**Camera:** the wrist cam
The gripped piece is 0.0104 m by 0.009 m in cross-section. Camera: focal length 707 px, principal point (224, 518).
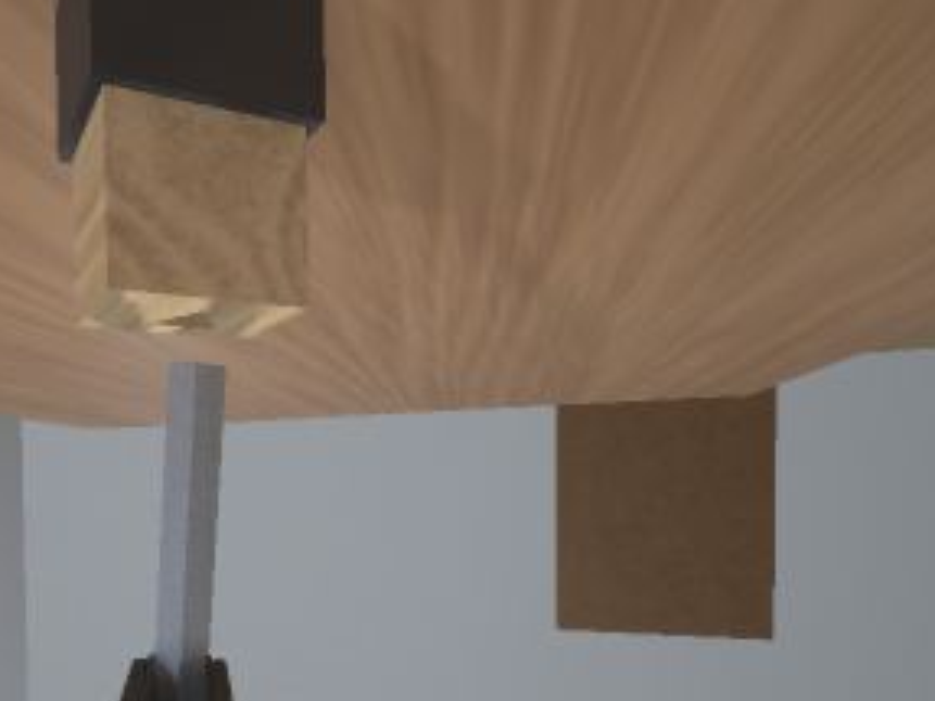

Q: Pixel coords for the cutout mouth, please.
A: (189, 321)

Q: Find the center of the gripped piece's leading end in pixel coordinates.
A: (197, 363)

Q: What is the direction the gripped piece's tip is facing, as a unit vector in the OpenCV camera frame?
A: [0.06, -0.98, -0.17]

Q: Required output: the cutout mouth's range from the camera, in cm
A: 12.3 cm

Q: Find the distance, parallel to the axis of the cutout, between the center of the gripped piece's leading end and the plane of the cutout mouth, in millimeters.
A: 6 mm

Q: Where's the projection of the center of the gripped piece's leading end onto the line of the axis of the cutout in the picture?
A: (189, 357)

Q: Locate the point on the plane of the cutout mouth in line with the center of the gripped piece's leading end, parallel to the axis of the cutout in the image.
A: (196, 329)

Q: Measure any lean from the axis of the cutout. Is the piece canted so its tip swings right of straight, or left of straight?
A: Right

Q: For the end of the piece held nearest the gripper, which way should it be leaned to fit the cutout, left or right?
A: right

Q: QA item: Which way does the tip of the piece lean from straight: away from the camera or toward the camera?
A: The tip leans 7.9° toward the camera.

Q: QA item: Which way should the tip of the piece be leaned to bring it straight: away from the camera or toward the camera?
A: The tip should be leaned 7.9° away from the camera.

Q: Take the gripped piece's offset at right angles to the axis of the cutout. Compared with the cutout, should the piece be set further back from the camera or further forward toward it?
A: Further forward

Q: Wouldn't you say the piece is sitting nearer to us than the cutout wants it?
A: No

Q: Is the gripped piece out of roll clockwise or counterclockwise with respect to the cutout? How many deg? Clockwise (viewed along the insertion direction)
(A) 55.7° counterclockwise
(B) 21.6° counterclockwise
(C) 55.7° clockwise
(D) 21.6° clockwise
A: B
